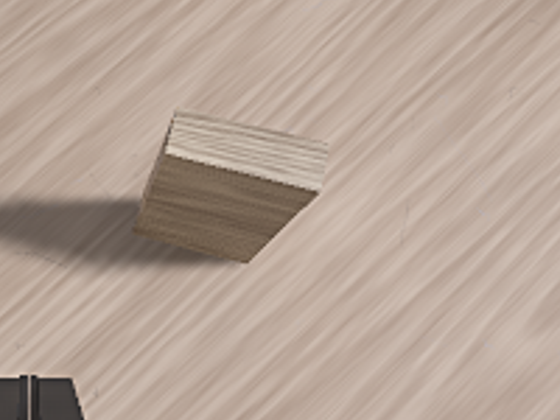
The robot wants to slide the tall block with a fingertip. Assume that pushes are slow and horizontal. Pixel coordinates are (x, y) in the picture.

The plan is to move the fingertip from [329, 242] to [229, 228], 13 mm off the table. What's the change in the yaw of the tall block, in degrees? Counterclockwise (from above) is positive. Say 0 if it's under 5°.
0
